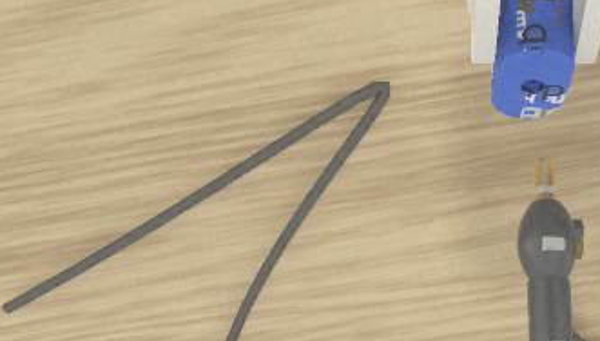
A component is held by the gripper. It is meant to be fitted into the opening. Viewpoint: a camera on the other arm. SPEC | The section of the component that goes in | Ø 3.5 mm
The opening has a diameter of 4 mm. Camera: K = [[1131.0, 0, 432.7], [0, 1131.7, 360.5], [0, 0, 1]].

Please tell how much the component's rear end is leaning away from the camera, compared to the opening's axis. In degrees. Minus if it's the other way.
1
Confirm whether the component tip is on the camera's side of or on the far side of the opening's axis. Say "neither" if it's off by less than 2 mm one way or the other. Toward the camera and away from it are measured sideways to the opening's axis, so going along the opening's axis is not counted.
neither
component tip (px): (543, 161)
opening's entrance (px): (533, 86)
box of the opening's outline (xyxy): [520, 80, 545, 93]
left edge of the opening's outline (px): (520, 87)
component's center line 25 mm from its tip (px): (549, 312)
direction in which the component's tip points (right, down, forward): [-0.01, -0.96, 0.27]
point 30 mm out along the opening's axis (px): (537, 261)
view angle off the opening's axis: 60 degrees
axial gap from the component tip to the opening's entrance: 13 mm
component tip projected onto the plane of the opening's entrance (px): (541, 88)
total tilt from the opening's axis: 1 degree
